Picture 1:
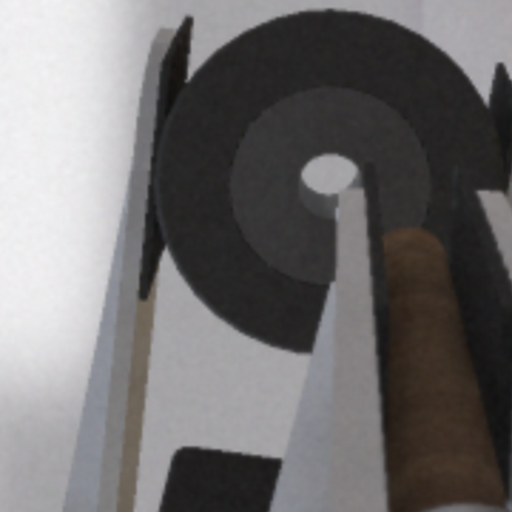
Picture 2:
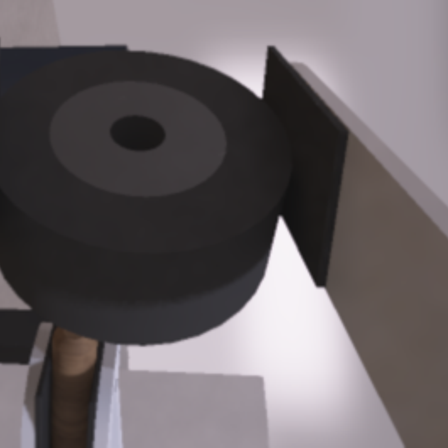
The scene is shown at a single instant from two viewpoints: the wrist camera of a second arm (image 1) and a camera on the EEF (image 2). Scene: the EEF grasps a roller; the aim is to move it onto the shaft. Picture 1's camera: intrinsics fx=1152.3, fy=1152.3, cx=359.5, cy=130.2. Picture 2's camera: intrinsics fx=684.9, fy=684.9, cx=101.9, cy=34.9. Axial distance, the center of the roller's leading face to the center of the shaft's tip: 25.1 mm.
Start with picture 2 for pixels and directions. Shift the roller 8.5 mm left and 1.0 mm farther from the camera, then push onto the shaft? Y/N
No. Swing the roller's tail end 9° farther from the camera, pivoting on its leading end. Then make that move, and push it straight on.
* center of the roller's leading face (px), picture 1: [330, 186]
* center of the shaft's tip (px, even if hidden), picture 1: [407, 256]
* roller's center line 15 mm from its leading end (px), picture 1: [328, 170]
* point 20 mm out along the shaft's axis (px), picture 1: [398, 198]
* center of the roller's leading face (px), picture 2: [129, 223]
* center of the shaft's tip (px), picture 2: [75, 330]
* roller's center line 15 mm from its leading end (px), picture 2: [135, 154]
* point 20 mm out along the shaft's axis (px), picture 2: [78, 241]
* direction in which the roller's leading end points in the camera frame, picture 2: [-0.04, 0.85, 0.52]
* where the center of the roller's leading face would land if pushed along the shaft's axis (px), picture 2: [121, 337]
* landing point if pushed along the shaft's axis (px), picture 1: [329, 257]
